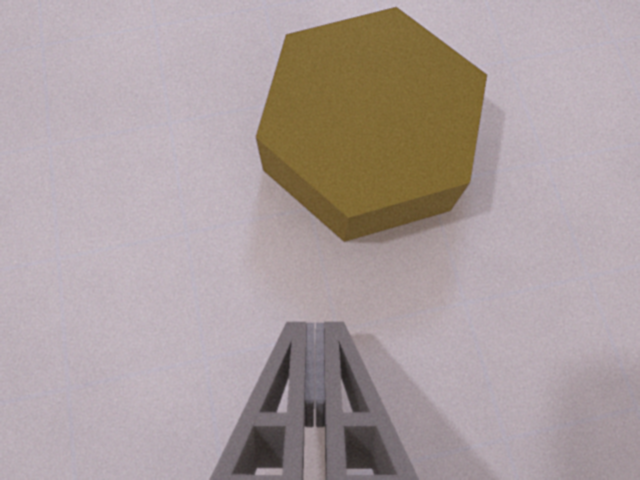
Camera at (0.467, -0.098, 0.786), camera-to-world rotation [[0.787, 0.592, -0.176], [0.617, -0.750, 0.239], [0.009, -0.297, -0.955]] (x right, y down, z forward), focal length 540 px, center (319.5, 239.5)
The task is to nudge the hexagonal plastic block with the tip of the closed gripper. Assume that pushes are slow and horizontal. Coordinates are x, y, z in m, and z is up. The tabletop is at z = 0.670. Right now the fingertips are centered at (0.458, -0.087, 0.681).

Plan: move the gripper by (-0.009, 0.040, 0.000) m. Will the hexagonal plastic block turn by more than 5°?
Yes.
